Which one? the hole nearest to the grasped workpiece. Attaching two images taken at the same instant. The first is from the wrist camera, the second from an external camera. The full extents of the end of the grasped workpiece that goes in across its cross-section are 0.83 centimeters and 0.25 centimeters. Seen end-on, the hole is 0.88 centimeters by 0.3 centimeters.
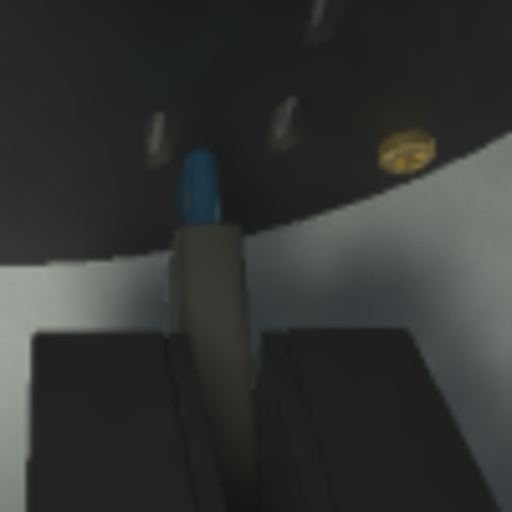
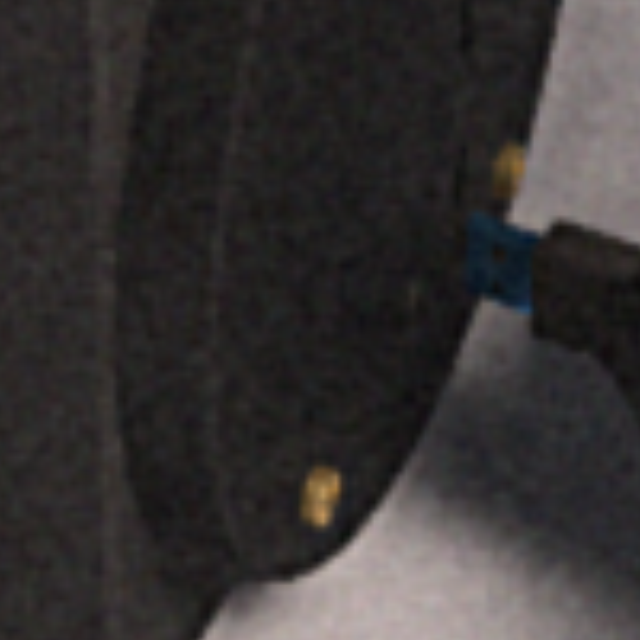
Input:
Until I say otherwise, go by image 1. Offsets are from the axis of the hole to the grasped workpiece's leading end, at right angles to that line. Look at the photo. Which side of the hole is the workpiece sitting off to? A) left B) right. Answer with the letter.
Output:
B

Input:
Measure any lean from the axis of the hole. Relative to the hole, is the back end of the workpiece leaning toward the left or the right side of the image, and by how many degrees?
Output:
Toward the left side, 8 degrees
